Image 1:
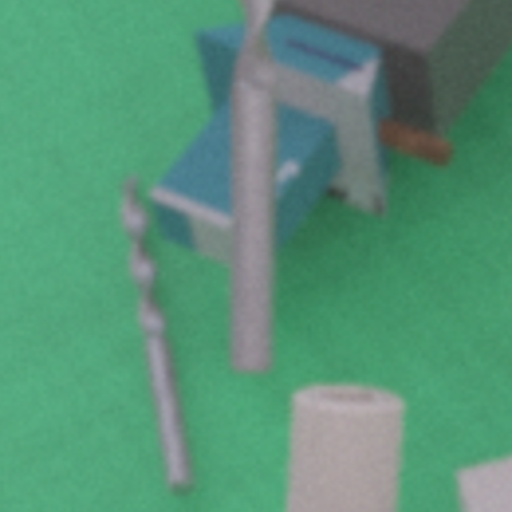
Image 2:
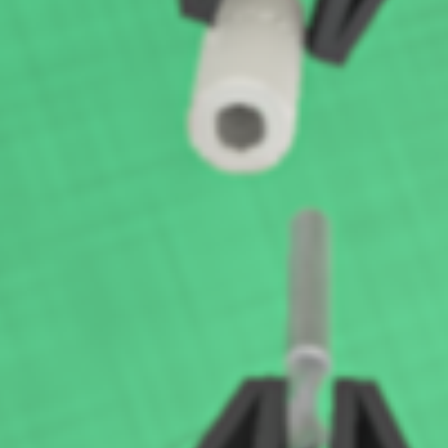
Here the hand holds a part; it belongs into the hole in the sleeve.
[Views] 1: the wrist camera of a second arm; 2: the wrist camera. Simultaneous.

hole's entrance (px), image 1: (349, 395)
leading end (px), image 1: (251, 370)
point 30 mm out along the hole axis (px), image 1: (372, 20)
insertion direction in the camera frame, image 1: [-0.07, 0.97, 0.23]
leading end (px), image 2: (310, 225)
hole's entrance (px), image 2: (240, 128)
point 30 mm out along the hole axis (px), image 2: (212, 303)
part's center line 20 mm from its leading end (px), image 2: (307, 342)
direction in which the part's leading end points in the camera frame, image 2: [-0.04, -0.50, 0.87]
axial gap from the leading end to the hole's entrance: 0 mm
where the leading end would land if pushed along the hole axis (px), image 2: (310, 224)
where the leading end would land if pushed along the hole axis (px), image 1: (251, 373)
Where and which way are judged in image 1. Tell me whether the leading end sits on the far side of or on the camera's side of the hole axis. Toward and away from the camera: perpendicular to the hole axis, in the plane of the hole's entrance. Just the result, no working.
far side
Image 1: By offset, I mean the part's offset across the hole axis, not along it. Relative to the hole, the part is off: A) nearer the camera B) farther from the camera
B
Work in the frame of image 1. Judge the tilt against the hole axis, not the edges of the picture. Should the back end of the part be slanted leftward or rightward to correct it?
It should be slanted rightward.
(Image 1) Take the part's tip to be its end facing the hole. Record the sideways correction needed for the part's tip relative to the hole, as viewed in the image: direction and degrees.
Left, 2°
